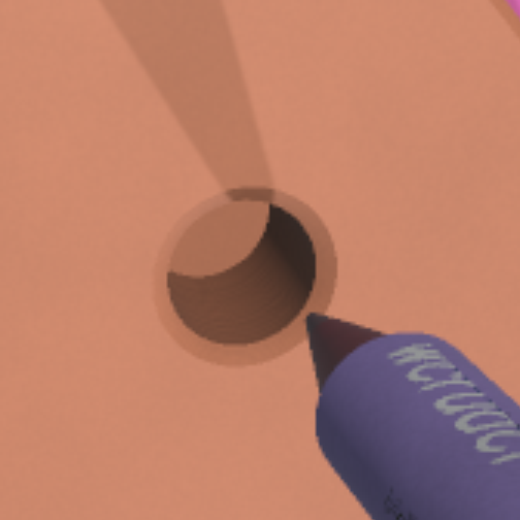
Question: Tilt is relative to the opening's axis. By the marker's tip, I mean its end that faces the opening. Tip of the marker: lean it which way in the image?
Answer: Right

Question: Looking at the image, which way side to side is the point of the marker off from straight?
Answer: Left

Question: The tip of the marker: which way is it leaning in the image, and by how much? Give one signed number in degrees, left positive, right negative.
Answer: 4°

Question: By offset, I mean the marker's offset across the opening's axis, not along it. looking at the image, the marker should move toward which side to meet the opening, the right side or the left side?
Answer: the left side

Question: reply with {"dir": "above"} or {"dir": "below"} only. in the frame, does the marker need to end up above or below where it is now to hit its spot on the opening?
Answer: {"dir": "above"}

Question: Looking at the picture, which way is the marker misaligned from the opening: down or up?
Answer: Down

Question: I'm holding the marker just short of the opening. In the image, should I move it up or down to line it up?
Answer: up
